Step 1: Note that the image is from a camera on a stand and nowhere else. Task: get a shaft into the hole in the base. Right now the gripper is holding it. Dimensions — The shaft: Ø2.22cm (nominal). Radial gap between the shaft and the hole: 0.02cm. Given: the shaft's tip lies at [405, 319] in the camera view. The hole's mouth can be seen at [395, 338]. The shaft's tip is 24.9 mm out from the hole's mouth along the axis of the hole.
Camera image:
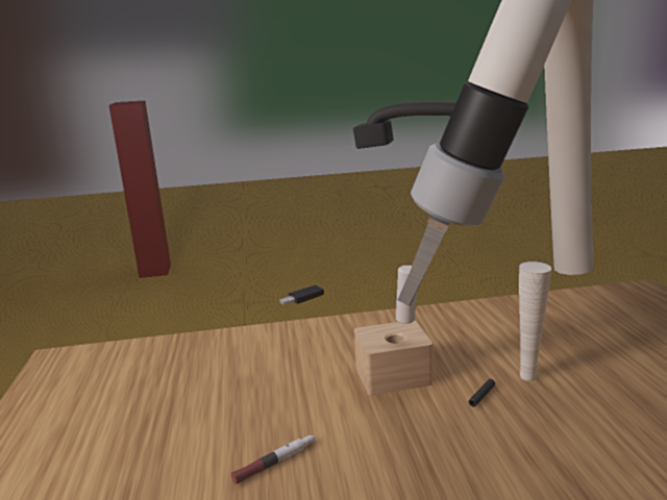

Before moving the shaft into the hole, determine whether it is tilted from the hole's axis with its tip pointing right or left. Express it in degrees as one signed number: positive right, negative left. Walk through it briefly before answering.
Tip at [405, 319]
50 mm back along its center line: [407, 280]
If it were straight, that would be at [404, 280]
The difference has a component of 2.8 px right
At about 0.89 px/mm, that's 2.8 / 0.89 = 3.1 mm
Its rear end leans asin(3.1 / 50) = 4° that way, so its tip points left
Answer: -4
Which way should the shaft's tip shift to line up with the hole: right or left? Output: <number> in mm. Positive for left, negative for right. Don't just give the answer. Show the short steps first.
Tip at [405, 319], hole at [395, 338]
Gap along the axis ≈ 24.9 mm
Pushed straight in, it lands at [405, 338]
Its miss has a component of 10.0 px right
Scale that way ≈ 0.85 px/mm
Offset = 10.0 / 0.85 = 11.8 mm
Answer: 11.8
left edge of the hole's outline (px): [386, 338]
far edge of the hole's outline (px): [395, 333]
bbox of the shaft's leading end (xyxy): [397, 316, 413, 323]
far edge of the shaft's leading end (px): [405, 316]
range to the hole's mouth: 69.1 cm
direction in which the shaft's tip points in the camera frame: [-0.01, 0.94, 0.35]
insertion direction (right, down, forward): [0.05, 0.95, 0.32]
